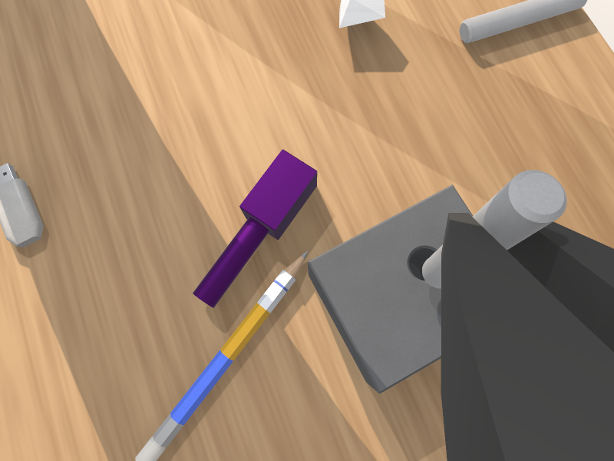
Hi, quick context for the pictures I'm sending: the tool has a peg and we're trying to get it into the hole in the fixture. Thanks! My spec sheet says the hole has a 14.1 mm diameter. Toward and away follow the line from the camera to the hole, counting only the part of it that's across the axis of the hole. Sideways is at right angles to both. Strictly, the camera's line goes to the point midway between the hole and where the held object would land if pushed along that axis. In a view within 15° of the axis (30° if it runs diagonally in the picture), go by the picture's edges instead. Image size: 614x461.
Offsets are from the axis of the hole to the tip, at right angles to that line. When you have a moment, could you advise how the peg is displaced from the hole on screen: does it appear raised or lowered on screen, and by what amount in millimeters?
Lowered, 5.4 mm

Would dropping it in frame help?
No

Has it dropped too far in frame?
Yes

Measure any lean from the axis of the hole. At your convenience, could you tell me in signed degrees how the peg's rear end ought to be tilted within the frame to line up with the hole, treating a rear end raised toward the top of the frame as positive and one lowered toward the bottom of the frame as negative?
-4.1°

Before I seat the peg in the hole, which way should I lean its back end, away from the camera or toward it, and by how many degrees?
Toward the camera, by 3.0 degrees.
